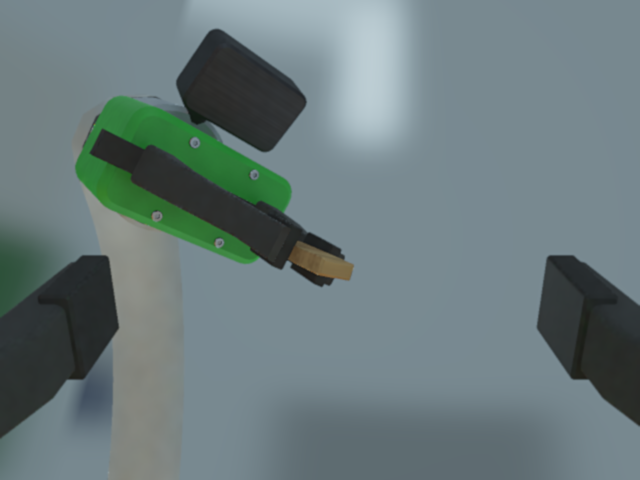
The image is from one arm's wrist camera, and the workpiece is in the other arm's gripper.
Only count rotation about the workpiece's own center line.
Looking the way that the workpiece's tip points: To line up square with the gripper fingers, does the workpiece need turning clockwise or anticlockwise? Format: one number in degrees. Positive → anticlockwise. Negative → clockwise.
11
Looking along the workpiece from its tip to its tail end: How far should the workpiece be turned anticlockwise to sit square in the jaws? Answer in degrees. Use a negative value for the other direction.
-11
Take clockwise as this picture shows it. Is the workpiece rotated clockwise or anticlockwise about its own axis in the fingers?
Anticlockwise
